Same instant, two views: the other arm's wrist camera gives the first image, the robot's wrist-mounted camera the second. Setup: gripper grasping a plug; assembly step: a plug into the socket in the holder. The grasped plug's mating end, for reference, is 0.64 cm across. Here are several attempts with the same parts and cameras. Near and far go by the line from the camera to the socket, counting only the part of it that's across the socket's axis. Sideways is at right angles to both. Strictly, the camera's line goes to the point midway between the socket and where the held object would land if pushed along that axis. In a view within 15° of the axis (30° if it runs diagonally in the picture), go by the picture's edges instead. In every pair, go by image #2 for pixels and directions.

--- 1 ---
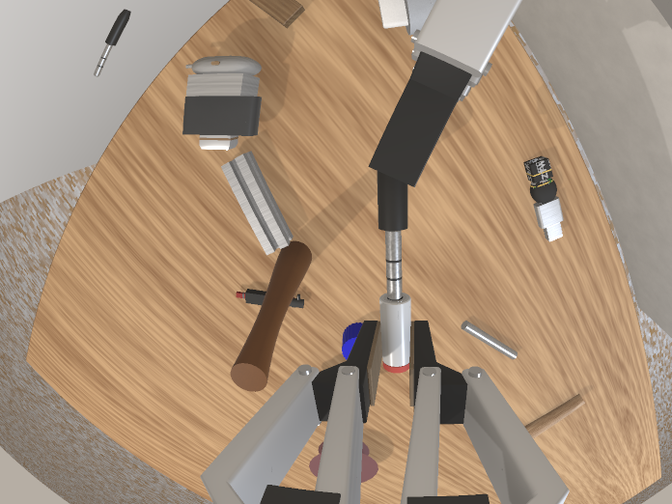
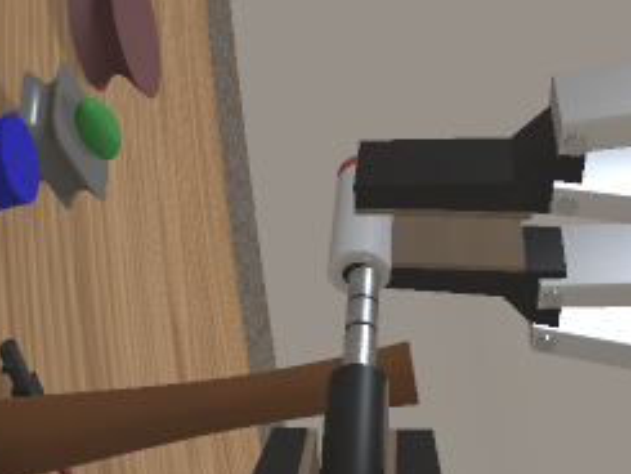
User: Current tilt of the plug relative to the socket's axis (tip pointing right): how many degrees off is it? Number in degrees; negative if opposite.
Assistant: 0
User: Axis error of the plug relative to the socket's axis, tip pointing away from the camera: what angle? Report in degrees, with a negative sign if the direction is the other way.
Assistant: 0
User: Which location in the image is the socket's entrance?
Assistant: [358, 274]
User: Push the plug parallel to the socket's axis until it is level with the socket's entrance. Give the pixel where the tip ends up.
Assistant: [364, 275]

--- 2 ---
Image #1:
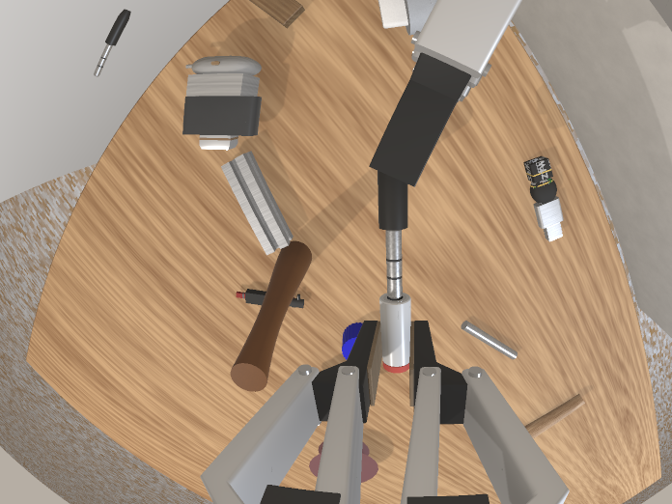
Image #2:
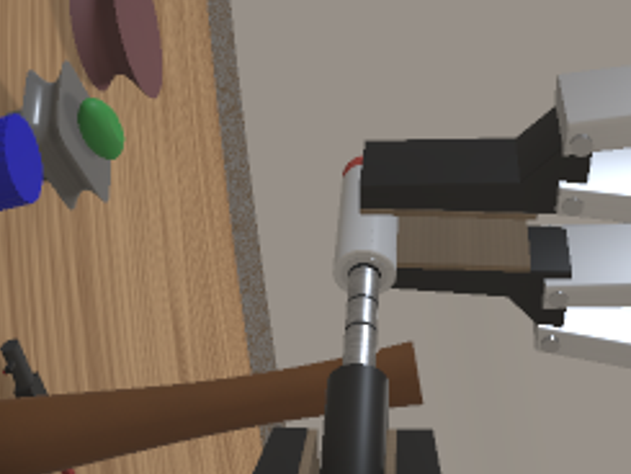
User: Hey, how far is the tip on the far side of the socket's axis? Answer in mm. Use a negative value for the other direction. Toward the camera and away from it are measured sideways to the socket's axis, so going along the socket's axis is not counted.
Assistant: 0.0
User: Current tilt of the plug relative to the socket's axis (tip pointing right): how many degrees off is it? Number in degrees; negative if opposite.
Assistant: 0
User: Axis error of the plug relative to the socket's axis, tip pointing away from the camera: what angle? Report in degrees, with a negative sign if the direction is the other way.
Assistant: 0
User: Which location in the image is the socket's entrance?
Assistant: [364, 275]
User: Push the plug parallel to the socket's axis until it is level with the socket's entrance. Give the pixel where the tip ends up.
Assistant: [364, 275]

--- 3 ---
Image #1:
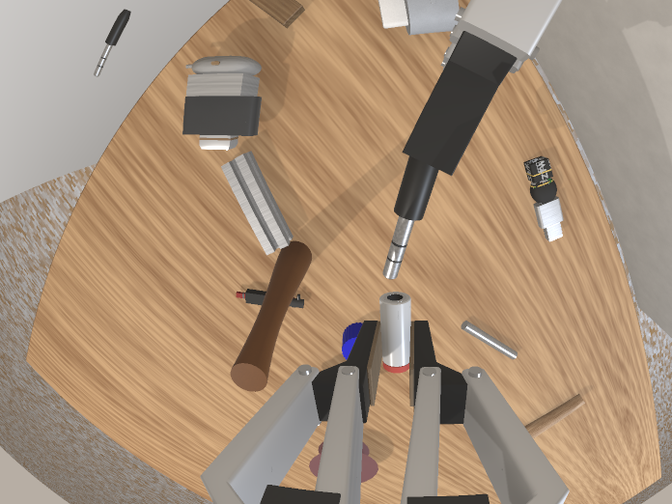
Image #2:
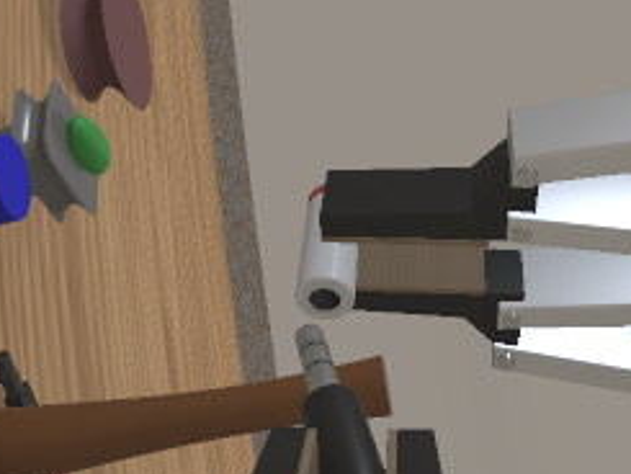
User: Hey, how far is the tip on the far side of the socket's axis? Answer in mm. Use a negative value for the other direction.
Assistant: 2.7
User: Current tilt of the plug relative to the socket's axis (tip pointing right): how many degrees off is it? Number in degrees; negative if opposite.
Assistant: -11
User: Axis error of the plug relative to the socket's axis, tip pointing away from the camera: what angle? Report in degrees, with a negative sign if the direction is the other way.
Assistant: 18
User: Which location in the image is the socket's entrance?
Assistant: [324, 299]
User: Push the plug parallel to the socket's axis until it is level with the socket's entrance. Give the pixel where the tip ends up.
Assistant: [311, 307]

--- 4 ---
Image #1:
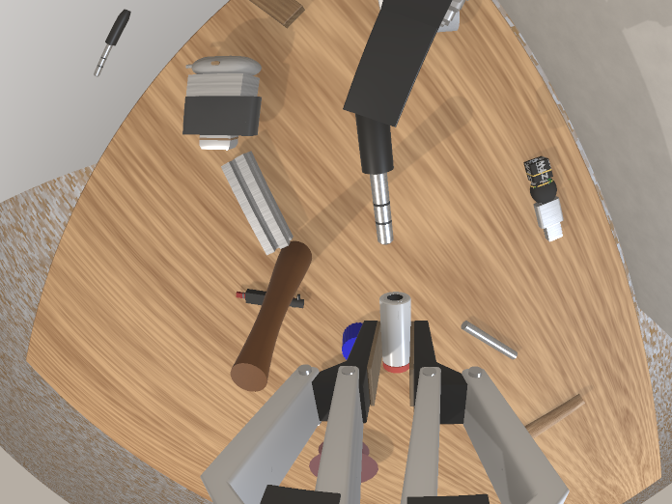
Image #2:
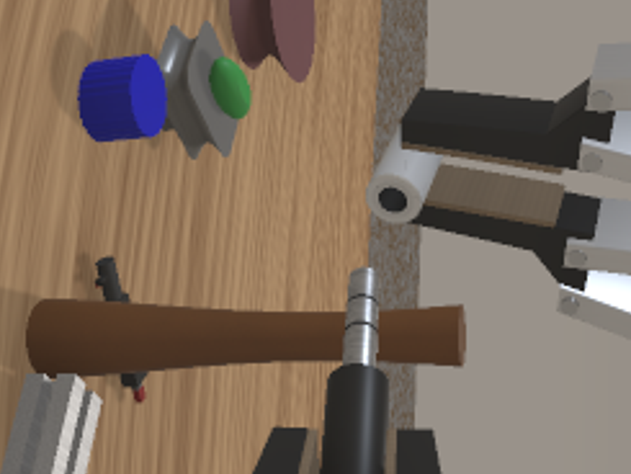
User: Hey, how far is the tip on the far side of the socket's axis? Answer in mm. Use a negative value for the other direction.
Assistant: 2.8
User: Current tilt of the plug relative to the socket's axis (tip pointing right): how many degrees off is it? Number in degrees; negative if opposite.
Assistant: -14
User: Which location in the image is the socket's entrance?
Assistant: [392, 200]
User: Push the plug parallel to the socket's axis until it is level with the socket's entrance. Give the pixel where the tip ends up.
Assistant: [393, 211]

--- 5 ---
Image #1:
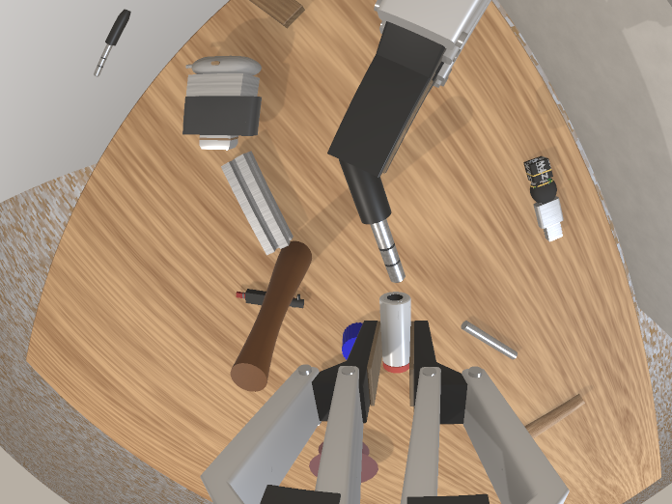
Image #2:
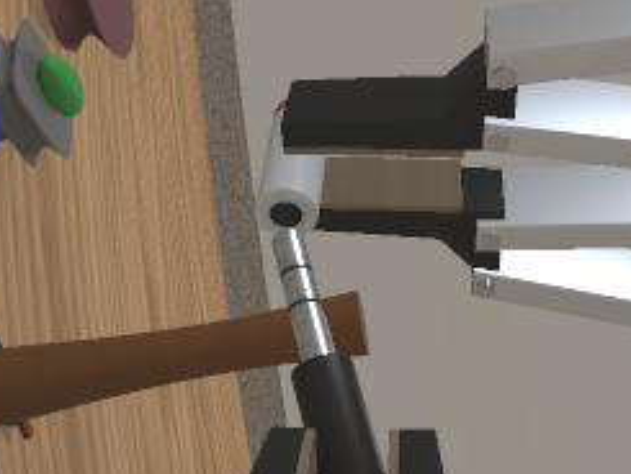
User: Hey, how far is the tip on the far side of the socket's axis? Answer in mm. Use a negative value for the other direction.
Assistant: -1.9
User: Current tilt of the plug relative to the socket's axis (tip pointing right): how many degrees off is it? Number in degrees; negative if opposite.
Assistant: -19
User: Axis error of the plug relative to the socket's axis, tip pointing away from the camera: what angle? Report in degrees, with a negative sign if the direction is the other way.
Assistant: -11
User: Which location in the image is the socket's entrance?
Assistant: [285, 214]
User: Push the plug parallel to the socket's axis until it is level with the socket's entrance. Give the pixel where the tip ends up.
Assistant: [290, 208]

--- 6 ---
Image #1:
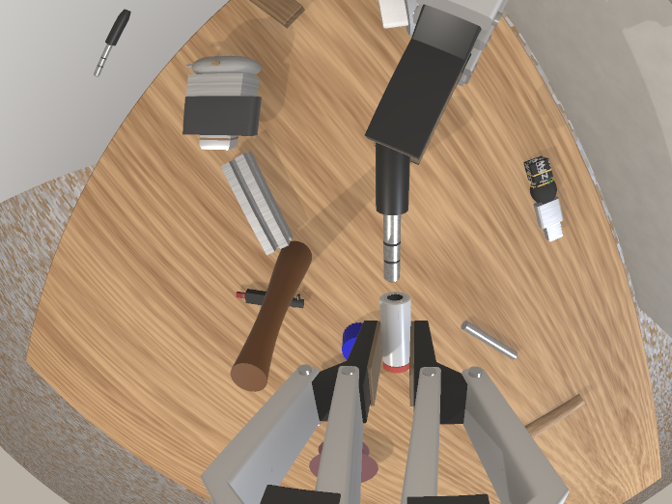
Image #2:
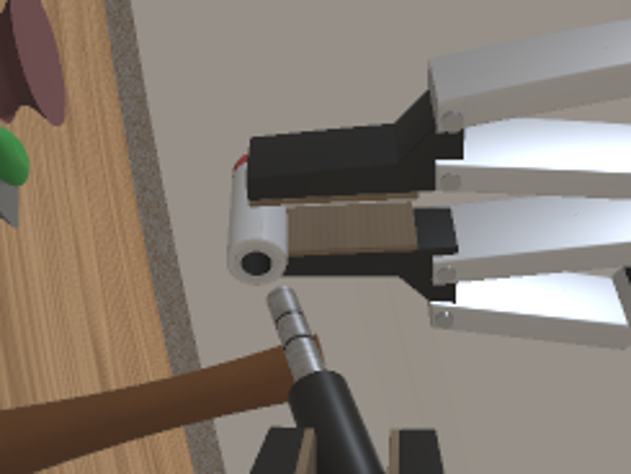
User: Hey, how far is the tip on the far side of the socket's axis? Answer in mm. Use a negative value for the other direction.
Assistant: 0.2
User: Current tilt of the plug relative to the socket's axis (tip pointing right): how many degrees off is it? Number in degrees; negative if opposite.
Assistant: -13
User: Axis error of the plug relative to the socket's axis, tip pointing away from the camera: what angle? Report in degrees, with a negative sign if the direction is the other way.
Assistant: 4
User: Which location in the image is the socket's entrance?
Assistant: [256, 263]
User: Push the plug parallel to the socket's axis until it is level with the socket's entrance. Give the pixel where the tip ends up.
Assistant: [280, 264]
